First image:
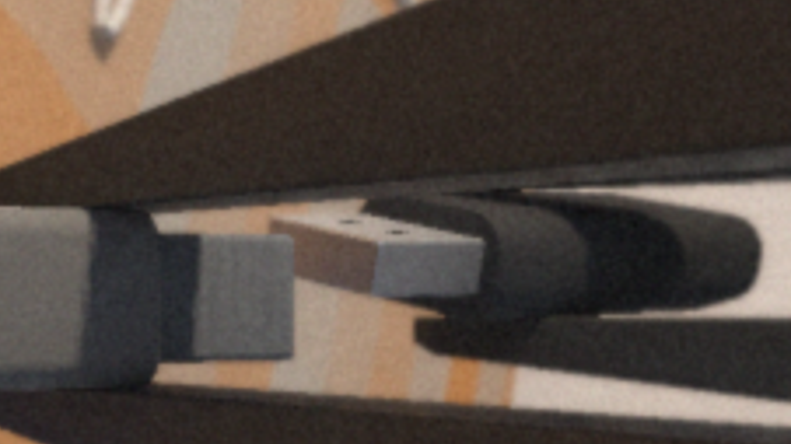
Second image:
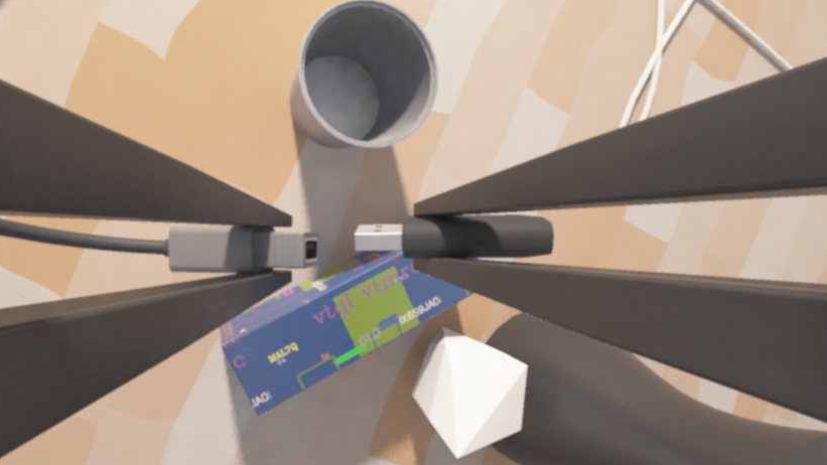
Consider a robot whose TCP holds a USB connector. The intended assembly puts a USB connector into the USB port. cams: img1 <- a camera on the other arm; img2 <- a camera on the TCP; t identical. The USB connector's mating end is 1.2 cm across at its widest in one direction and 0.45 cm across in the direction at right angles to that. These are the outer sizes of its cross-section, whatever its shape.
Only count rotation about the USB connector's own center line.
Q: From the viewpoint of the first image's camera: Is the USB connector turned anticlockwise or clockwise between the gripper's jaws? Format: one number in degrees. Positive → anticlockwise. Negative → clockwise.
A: -12
